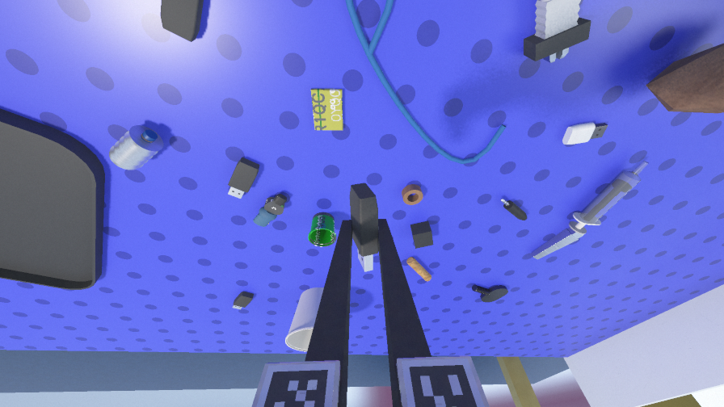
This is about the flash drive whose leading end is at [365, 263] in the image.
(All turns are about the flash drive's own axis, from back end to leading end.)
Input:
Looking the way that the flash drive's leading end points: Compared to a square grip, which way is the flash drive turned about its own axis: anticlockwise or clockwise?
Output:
Anticlockwise
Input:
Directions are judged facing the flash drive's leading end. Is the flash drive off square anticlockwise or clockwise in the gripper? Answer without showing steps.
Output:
Clockwise
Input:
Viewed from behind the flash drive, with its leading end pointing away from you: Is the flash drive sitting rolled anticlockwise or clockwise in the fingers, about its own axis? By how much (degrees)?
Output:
Anticlockwise, 17 degrees
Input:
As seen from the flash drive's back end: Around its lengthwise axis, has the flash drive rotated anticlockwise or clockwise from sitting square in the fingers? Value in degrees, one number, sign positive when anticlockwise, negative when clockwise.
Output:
17
